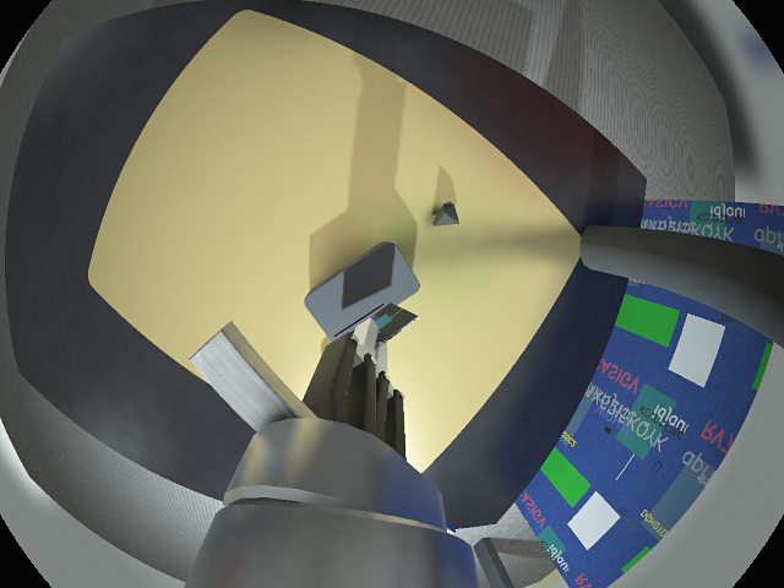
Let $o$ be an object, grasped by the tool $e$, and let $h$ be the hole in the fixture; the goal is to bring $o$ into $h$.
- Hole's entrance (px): (358, 320)
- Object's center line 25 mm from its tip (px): (369, 326)
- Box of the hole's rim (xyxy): [334, 304, 383, 336]
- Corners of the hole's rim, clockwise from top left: (334, 335), (382, 304), (383, 305), (335, 336)
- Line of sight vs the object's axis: 11°
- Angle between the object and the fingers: 18°

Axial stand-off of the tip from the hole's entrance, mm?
Hard to tell from this far: roughly 0 to 21 mm. A closer look would settle it.
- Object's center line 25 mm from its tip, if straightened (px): (368, 330)
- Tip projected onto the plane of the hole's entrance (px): (365, 317)

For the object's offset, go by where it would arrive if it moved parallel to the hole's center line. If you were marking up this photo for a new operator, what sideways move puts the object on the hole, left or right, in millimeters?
Left, 6.5 mm

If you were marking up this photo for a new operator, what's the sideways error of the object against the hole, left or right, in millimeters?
Right, 6.5 mm

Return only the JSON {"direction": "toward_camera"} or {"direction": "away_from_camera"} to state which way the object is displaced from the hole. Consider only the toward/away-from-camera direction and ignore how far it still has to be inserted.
{"direction": "toward_camera"}

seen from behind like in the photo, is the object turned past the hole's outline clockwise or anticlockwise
anticlockwise

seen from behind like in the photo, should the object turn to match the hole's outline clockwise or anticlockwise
clockwise

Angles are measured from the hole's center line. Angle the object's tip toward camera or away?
toward

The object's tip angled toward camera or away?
away

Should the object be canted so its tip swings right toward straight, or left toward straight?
Right

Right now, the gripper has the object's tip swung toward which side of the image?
Left
